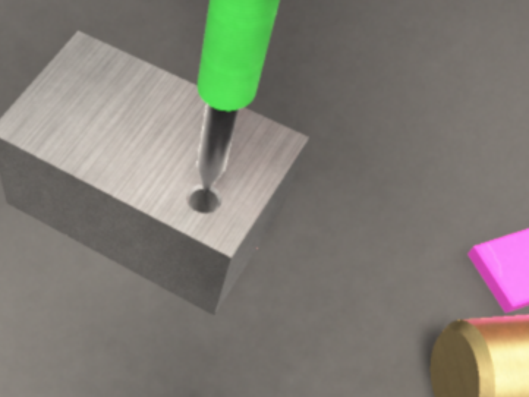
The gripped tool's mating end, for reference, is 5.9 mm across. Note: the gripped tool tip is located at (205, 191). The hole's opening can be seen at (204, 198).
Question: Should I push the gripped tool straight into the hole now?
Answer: Yes. It's lined up and straight, so push it straight in.
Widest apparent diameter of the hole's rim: 29 px
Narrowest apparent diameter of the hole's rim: 24 px
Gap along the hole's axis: 3 mm
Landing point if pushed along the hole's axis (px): (204, 199)
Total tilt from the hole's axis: 0°
